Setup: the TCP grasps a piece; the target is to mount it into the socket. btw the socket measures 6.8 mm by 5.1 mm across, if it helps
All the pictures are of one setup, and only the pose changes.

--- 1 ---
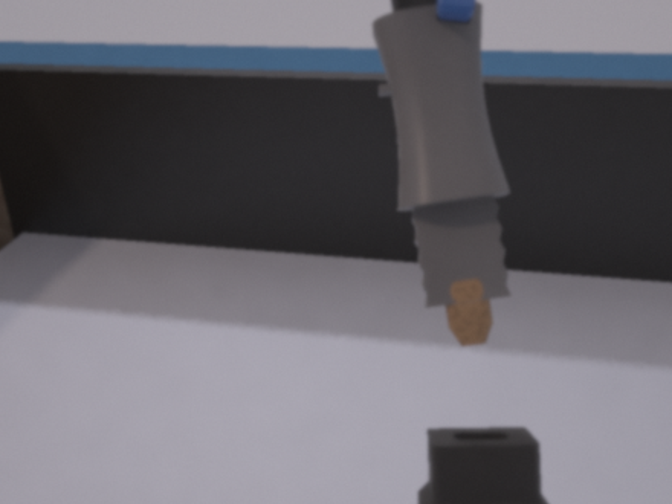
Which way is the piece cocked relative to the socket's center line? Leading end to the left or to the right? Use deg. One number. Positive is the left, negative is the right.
-6
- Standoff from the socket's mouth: 11.0 mm

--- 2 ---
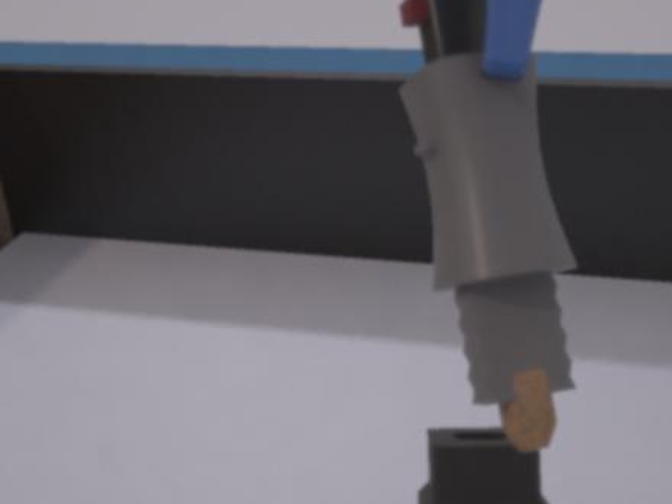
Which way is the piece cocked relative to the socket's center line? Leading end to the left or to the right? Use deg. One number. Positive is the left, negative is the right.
-8
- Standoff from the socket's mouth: 0.4 mm

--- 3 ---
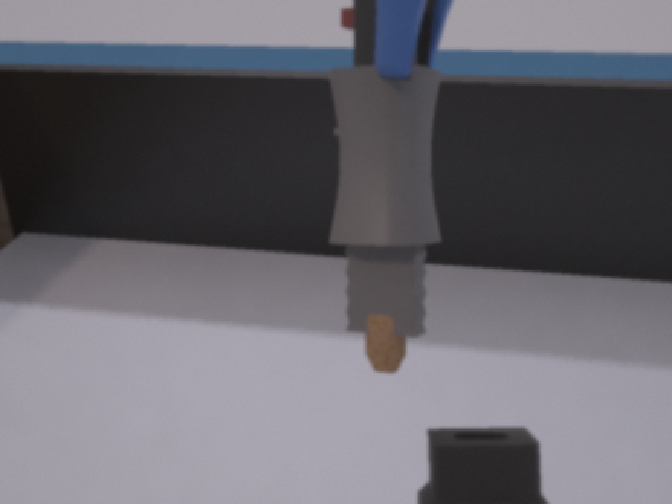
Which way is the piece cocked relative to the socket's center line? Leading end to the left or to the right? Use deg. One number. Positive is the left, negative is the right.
+2
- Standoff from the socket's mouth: 6.0 mm

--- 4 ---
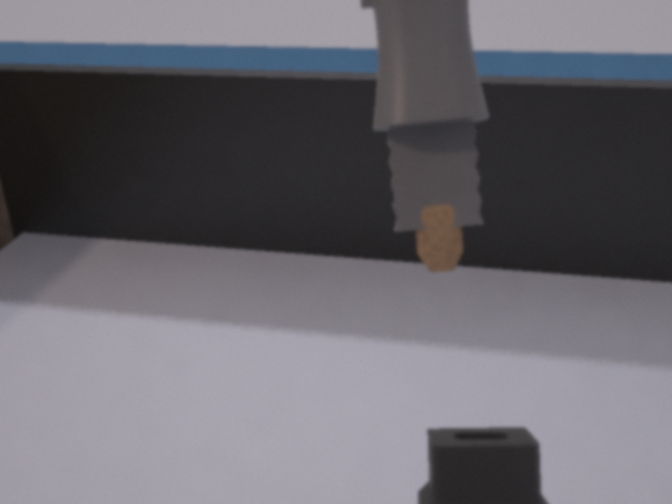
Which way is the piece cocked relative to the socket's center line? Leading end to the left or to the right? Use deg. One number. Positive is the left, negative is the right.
-3
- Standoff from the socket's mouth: 21.2 mm

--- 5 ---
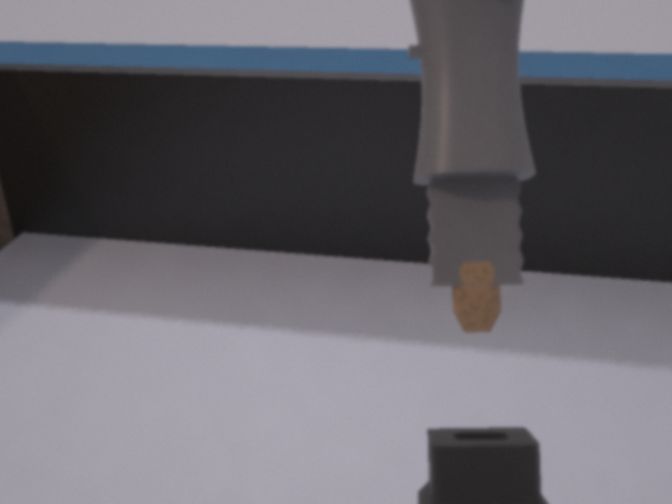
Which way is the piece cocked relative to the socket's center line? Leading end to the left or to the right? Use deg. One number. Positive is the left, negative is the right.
0
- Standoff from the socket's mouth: 13.3 mm

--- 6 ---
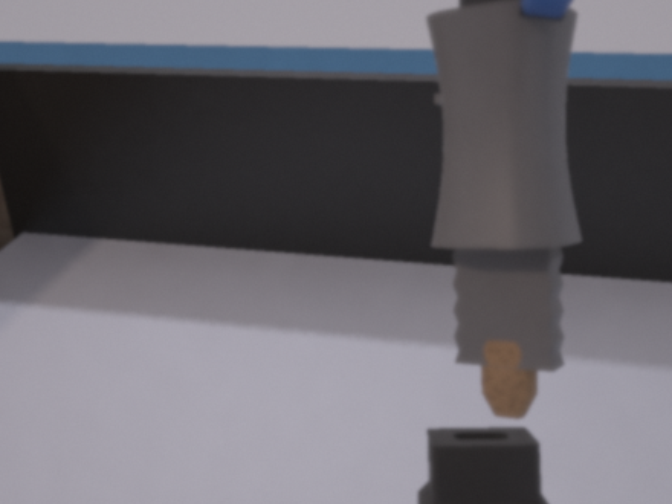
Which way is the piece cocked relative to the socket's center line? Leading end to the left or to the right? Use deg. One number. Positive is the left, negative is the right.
+1
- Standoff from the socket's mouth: 4.4 mm

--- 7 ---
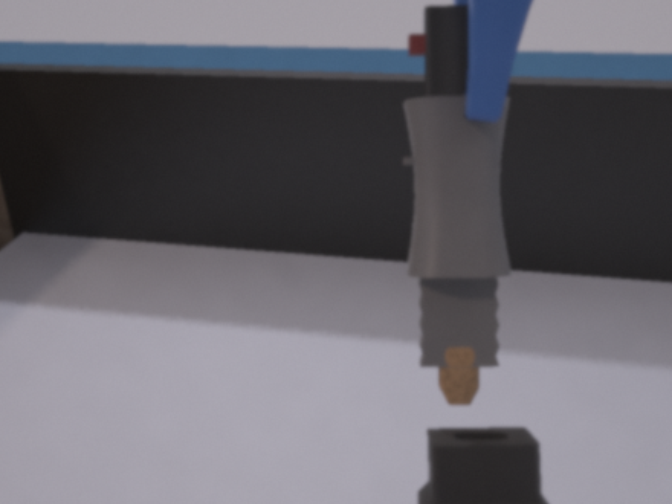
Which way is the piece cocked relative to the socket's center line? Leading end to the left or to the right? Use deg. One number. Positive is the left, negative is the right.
+1
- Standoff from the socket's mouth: 1.1 mm

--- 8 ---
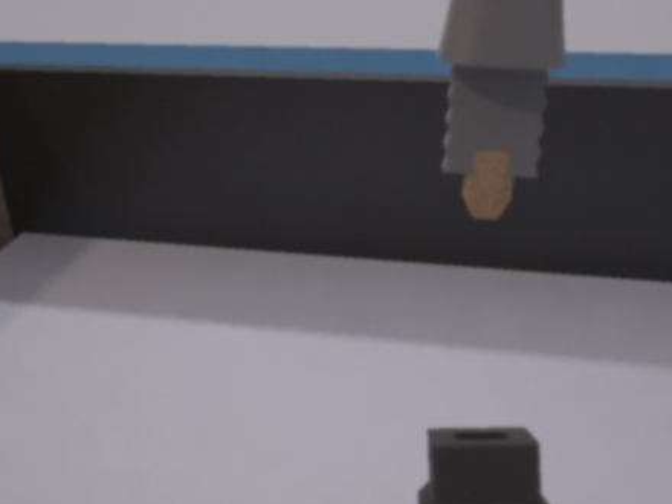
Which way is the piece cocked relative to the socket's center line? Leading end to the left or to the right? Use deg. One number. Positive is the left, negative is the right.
+7
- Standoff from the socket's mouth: 28.1 mm
